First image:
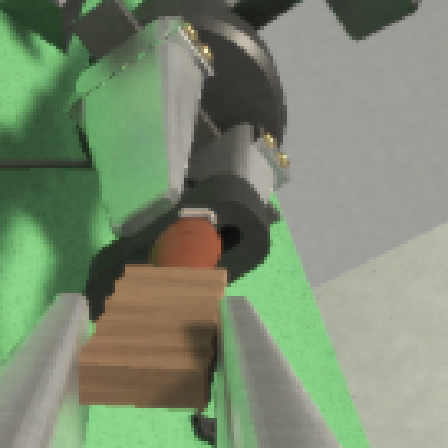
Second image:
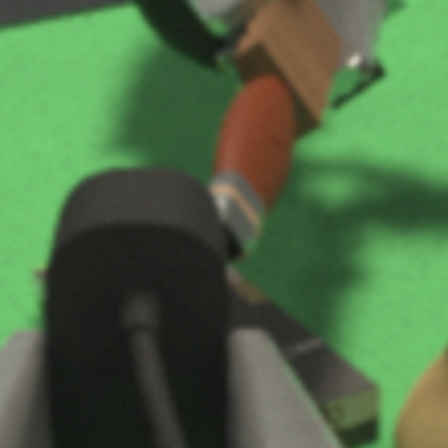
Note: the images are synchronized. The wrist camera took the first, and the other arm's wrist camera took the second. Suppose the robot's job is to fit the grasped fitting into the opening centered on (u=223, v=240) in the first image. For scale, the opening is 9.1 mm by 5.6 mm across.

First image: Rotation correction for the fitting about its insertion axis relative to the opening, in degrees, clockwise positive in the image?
-37
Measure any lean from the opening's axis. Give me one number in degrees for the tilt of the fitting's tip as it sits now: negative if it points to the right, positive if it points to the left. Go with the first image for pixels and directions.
-4°
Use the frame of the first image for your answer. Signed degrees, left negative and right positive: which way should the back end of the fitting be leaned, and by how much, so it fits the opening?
+4°
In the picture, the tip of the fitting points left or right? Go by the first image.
right
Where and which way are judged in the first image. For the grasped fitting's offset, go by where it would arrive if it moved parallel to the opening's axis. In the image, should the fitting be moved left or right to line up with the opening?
Right
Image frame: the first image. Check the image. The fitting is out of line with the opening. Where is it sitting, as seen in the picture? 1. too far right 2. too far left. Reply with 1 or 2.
2
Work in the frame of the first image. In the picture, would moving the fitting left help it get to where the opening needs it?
No
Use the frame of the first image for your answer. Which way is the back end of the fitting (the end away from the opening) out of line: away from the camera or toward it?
Toward it
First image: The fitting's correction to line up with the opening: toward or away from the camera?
Away
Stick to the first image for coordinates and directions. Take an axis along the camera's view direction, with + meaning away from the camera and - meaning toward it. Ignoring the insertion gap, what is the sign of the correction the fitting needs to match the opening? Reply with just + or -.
+
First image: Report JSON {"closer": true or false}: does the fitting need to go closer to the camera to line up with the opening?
{"closer": false}
